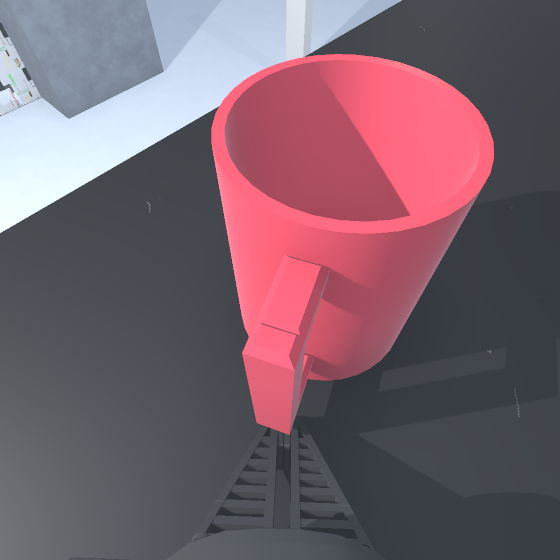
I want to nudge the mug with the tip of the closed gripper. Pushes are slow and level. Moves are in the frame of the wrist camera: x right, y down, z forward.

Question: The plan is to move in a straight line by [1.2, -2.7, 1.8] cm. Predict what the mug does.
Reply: It slides along with almost no turn.
